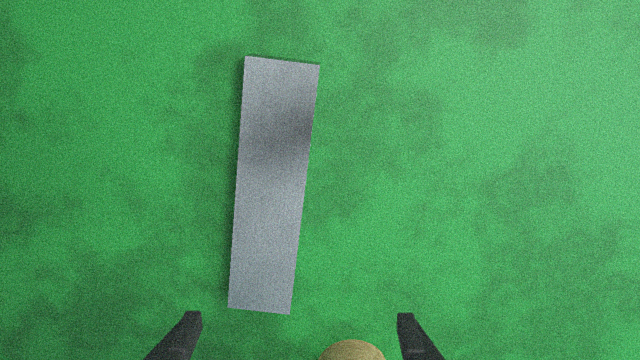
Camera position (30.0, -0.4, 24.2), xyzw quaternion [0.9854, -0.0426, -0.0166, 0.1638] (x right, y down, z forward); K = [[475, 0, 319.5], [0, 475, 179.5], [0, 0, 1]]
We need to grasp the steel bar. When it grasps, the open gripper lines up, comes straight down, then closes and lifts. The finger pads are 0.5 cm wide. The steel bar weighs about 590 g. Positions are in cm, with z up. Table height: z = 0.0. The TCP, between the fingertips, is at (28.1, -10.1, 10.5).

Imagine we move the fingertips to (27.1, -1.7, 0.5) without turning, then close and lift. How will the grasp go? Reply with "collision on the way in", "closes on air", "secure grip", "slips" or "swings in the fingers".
slips
